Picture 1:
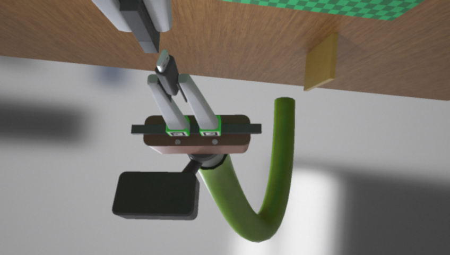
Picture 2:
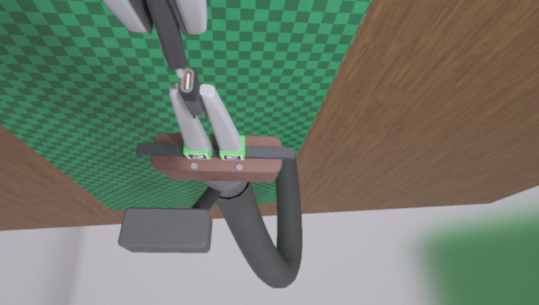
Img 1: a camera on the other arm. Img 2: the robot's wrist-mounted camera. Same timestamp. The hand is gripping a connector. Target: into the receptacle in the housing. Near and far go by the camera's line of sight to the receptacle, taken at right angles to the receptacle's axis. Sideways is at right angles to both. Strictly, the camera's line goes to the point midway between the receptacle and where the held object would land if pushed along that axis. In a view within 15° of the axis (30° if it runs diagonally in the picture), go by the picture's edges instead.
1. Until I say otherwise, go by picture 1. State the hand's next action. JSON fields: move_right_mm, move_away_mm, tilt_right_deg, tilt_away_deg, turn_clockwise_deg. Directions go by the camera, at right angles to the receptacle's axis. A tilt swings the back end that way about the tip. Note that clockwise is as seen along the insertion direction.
{"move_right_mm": -0.1, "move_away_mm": 1.6, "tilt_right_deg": 2, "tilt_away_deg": -5, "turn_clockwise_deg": 20}

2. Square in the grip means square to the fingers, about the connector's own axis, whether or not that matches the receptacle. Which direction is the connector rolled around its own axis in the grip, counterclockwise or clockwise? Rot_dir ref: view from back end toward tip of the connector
counterclockwise

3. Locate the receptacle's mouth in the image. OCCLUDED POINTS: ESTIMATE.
(152, 39)

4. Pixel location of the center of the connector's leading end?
(161, 57)

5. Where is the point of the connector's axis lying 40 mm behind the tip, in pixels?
(174, 87)

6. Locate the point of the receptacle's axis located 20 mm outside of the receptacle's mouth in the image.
(164, 64)

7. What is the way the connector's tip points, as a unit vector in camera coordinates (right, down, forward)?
[0.06, -0.16, -0.98]

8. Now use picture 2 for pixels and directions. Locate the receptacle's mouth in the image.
(187, 80)

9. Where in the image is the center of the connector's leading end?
(178, 68)

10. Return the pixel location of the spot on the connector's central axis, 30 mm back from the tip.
(161, 5)

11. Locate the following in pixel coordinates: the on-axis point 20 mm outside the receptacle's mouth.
(175, 51)

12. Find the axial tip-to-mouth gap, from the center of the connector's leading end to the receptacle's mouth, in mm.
11.4 mm

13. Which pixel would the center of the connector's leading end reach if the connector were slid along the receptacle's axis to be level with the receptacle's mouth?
(185, 83)

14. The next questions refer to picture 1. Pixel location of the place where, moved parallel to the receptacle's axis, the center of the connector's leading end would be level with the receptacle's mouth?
(154, 43)
